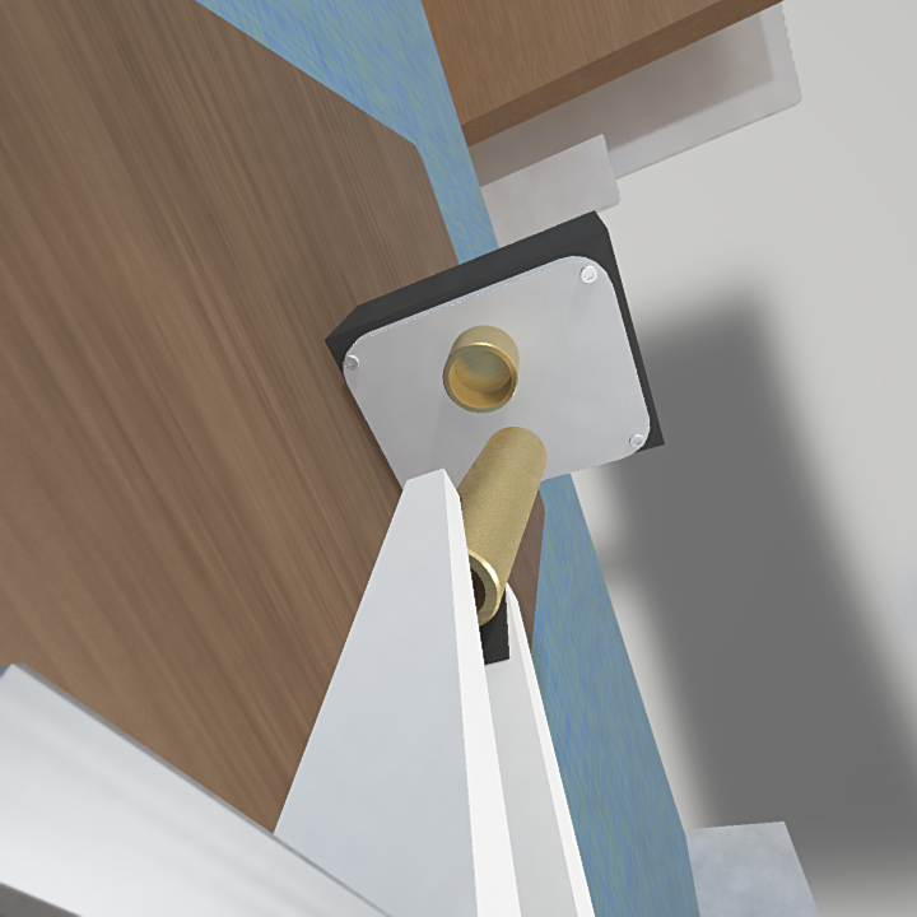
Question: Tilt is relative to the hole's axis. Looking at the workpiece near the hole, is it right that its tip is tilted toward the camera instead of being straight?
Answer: No

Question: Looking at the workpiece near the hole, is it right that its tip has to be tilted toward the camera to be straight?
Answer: Yes

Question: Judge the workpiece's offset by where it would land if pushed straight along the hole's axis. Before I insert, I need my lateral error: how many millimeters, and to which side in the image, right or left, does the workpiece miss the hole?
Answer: 12 mm, right

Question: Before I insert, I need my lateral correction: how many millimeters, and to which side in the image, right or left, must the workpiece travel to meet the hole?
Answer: 12 mm, left

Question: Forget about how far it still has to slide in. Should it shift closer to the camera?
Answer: Yes

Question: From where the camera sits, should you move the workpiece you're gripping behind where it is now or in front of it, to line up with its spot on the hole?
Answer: In front

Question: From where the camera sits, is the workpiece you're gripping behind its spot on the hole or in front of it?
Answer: Behind

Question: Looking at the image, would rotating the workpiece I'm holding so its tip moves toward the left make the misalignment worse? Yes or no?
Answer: No

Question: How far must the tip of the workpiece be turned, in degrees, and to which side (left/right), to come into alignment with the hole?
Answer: 9 degrees, left

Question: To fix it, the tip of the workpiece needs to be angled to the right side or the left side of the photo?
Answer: It needs to be angled to the left side.
